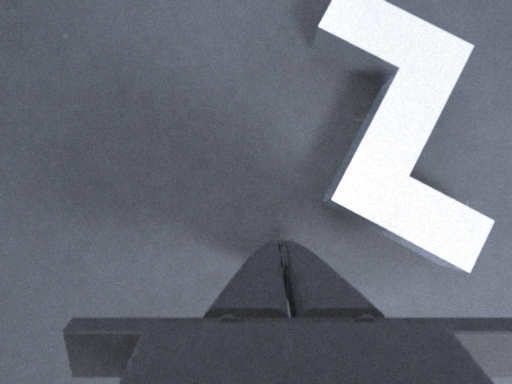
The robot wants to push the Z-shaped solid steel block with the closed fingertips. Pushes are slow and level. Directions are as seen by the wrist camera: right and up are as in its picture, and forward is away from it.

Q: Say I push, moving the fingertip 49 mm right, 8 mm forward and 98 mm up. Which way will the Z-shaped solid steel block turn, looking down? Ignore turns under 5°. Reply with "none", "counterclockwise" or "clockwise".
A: clockwise

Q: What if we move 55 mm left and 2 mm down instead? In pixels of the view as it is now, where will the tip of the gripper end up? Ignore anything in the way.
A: [142, 263]

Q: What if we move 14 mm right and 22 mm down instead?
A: [315, 312]

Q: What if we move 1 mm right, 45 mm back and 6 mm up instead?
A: [299, 269]

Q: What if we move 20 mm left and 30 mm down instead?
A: [230, 331]

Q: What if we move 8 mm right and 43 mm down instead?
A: [301, 366]
